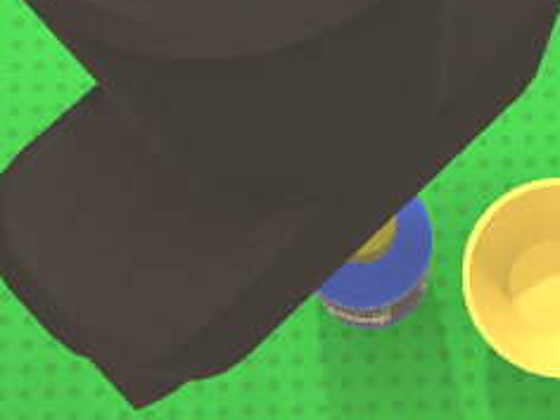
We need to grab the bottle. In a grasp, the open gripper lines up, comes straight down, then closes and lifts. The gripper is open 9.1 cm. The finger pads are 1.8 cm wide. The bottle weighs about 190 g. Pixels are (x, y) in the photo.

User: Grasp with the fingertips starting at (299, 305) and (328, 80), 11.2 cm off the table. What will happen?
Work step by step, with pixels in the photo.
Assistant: Way in: clear.
The fingers overlap it by 2.2 cm from their tips.
They only catch its edge, so the first finger pushes it aside.
Answer: A finger catches its edge, and pushes it aside.
